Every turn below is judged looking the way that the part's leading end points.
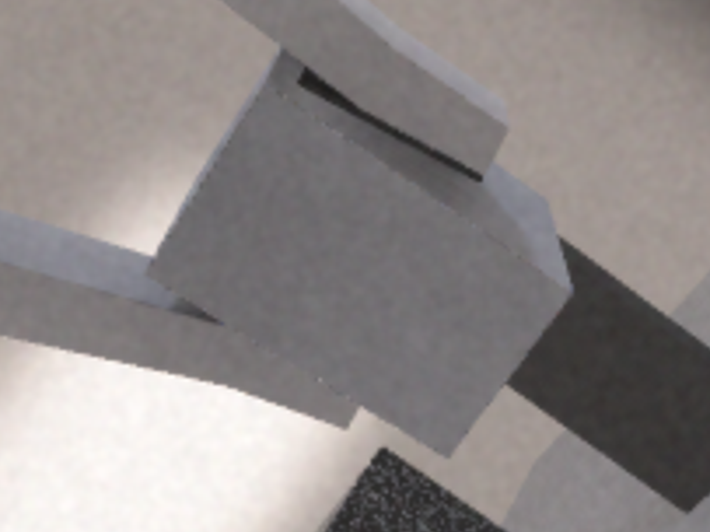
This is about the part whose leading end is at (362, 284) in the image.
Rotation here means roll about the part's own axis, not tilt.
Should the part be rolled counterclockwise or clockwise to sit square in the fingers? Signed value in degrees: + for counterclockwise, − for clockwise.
-7
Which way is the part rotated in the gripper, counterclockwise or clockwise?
Counterclockwise
